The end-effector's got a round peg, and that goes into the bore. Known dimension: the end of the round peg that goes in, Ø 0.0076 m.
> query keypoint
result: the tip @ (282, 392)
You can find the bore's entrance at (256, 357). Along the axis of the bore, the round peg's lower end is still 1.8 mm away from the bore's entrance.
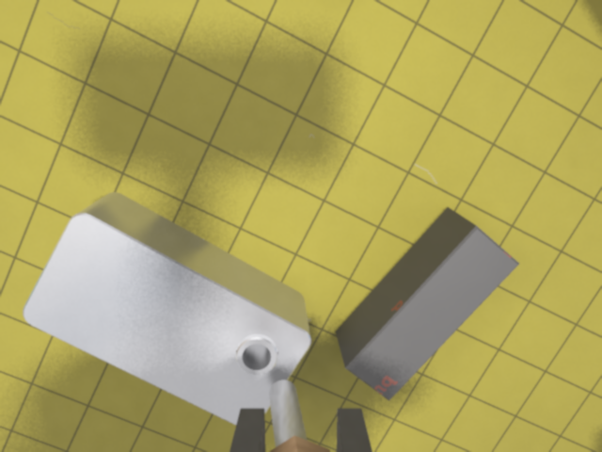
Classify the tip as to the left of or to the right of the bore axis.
right
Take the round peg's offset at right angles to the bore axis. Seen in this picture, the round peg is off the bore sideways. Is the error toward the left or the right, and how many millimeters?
Toward the right, 7.2 mm
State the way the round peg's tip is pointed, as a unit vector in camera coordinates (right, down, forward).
[-0.12, -0.22, 0.97]
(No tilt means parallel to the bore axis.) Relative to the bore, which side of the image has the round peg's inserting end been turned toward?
Left
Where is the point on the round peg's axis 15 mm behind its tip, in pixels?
(288, 424)
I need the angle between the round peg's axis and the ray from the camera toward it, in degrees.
31
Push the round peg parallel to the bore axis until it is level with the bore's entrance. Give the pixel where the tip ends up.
(282, 388)
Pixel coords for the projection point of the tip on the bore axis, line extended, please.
(256, 360)
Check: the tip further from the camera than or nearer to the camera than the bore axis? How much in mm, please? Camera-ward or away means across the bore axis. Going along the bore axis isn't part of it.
9.9 mm further
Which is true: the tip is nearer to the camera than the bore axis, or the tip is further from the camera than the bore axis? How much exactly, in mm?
9.9 mm further
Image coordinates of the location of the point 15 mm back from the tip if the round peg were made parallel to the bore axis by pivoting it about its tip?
(284, 425)
